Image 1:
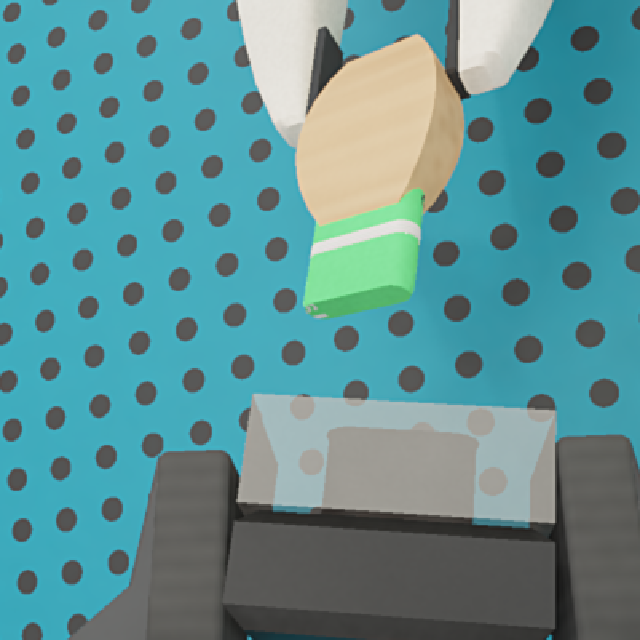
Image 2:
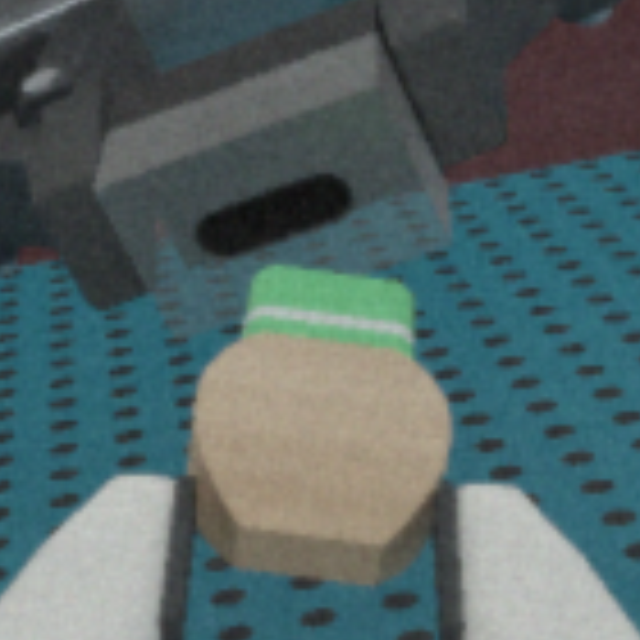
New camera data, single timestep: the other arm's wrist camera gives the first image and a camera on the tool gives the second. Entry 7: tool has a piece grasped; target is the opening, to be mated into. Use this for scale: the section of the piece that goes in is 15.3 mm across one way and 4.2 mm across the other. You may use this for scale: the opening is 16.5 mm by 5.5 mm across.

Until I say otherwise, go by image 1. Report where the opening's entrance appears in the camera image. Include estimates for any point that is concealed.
[402, 440]
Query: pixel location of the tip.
[356, 302]
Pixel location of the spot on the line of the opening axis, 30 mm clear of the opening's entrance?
[418, 220]
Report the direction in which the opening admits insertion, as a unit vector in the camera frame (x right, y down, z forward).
[-0.09, 0.92, -0.37]
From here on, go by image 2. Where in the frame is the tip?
[333, 291]
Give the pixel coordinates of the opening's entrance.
[273, 217]
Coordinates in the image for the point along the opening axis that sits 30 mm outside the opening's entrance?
[261, 393]
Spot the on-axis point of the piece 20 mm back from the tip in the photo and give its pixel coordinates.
[321, 419]
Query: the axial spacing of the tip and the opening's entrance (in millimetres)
17.7
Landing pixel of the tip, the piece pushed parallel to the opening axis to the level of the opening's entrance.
[334, 195]
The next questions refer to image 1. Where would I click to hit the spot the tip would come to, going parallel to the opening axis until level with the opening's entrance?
[342, 437]
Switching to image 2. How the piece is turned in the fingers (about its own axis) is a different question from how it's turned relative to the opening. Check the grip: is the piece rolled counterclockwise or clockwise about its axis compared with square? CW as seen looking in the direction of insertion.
clockwise
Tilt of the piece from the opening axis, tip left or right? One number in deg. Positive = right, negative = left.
3
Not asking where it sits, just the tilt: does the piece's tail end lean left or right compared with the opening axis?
left
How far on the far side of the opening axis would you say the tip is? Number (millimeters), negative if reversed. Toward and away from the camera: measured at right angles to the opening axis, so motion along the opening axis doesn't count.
-2.9
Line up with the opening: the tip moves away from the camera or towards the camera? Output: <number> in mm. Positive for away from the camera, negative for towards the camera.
2.9
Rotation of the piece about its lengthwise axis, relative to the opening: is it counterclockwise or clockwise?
clockwise
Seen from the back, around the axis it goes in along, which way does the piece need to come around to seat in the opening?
Counterclockwise
